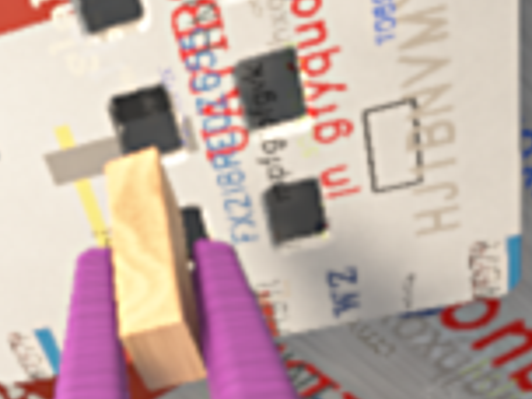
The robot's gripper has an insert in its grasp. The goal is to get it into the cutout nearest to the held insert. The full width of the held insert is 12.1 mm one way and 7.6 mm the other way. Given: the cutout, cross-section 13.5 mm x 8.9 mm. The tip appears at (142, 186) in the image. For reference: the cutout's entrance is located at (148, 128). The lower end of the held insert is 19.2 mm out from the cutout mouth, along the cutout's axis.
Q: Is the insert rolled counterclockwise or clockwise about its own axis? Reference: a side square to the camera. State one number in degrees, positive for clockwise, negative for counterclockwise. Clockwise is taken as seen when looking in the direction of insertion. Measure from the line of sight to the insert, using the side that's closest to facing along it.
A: -11
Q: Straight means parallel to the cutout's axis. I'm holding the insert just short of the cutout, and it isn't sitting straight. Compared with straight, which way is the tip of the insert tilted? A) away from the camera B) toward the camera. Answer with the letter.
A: B
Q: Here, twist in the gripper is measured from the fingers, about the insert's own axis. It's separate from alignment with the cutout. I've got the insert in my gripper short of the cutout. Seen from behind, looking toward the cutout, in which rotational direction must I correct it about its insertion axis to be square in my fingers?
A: Clockwise
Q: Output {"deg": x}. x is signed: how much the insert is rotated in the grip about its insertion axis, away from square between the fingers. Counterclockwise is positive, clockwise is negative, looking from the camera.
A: {"deg": 18}
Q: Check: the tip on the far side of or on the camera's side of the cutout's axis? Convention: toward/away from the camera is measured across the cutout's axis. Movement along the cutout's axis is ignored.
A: camera's side
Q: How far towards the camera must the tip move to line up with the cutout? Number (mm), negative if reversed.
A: -3
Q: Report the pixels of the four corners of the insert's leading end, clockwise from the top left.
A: (103, 164), (157, 147), (180, 207), (129, 222)
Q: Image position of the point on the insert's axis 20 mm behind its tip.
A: (157, 293)
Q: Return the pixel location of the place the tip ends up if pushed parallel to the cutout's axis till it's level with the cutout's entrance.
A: (142, 113)
